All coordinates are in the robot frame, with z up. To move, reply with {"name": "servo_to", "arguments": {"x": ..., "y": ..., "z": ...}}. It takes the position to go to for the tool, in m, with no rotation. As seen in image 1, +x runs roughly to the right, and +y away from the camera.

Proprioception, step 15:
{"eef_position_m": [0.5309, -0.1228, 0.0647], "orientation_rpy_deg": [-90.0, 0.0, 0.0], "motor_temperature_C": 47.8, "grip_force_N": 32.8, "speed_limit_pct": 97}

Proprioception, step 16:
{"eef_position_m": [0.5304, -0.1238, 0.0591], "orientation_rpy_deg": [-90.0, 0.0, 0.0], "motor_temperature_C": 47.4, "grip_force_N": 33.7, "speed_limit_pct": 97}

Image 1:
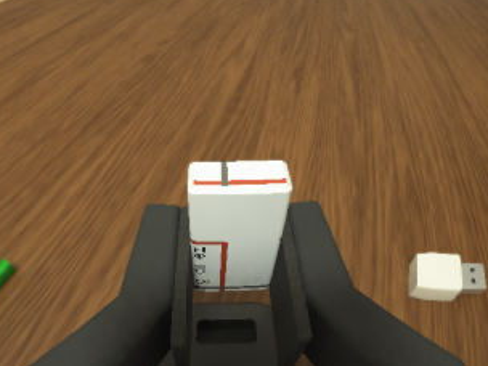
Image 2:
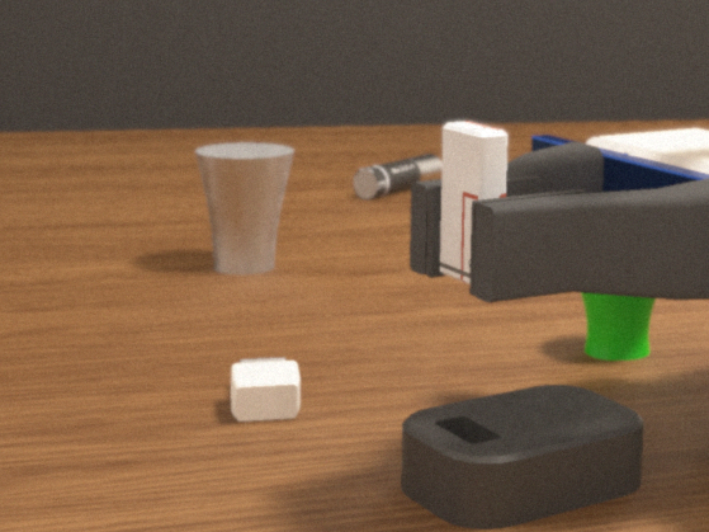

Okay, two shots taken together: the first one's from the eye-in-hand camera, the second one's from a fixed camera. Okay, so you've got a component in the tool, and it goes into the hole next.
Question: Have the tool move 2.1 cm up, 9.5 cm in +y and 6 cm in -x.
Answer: {"name": "servo_to", "arguments": {"x": 0.4704, "y": -0.0288, "z": 0.0801}}

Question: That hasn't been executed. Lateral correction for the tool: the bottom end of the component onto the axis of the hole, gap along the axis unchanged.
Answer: {"name": "servo_to", "arguments": {"x": 0.5306, "y": -0.1238, "z": 0.0591}}

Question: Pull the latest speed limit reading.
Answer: 97%
